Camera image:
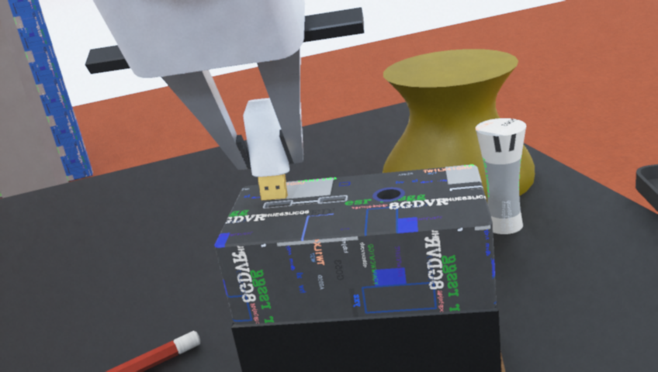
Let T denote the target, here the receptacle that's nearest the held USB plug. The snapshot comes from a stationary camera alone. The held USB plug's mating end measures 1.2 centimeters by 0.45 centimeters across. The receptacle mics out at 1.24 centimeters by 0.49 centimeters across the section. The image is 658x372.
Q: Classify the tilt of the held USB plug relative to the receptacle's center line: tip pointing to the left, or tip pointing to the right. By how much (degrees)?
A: 3° left
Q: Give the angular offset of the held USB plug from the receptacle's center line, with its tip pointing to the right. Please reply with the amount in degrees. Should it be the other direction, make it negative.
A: -3
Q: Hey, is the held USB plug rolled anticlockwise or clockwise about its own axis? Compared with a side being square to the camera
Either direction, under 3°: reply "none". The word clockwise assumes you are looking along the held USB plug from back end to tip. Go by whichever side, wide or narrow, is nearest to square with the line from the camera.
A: Clockwise
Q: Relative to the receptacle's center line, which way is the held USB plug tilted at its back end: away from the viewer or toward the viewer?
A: Away
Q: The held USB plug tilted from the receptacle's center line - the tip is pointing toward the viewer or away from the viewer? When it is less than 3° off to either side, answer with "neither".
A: Toward
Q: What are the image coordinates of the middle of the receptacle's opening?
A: [277, 204]
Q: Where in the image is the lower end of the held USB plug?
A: [274, 198]
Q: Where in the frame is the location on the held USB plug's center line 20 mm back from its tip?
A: [268, 156]
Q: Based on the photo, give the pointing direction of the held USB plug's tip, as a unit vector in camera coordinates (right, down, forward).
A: [0.12, 0.96, 0.25]
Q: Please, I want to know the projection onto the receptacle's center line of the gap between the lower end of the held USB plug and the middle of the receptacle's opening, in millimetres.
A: 3
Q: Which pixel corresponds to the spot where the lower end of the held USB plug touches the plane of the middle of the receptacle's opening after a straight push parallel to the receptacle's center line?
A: [275, 203]
